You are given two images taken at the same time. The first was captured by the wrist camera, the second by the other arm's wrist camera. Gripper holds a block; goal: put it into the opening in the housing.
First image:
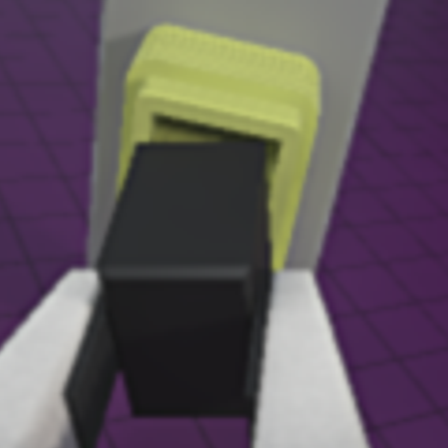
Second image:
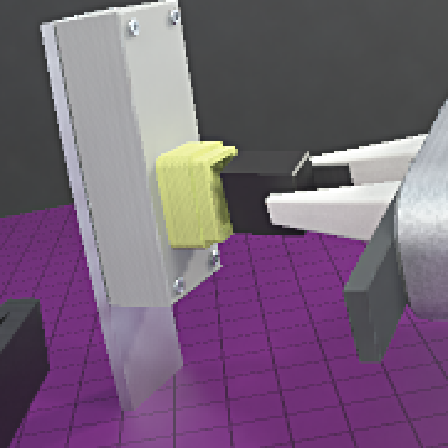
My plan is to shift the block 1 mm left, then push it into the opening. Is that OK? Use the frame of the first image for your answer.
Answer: Not yet. Swing the block's back end 3° towards the camera, pivoting on its leading end. Twist it 13° clockwise, as seen from its back end. Then make that move, and slide it straight in.
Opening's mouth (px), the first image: [205, 206]
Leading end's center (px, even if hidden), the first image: [211, 215]
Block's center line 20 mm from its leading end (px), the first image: [191, 322]
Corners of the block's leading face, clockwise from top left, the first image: [144, 143], [259, 143], [269, 277], [168, 278]
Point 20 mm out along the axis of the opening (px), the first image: [183, 301]
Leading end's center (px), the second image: [234, 192]
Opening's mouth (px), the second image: [227, 193]
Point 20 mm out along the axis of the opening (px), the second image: [285, 191]
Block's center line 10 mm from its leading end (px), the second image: [263, 192]
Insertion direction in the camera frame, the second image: [-0.93, -0.03, 0.36]
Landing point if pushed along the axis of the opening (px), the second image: [228, 192]
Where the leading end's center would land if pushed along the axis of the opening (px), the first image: [212, 207]
